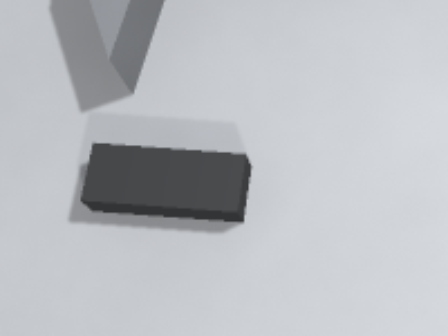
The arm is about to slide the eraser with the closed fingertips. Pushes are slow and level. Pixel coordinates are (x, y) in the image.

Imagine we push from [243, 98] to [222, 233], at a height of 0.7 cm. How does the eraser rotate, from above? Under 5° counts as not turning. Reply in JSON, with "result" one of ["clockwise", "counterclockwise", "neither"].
{"result": "clockwise"}
